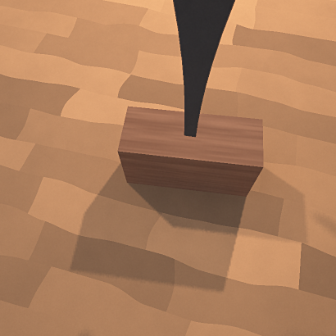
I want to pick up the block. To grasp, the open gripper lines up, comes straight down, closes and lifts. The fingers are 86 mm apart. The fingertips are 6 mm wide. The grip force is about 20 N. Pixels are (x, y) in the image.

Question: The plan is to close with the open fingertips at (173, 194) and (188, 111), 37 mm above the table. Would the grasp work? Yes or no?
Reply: Yes
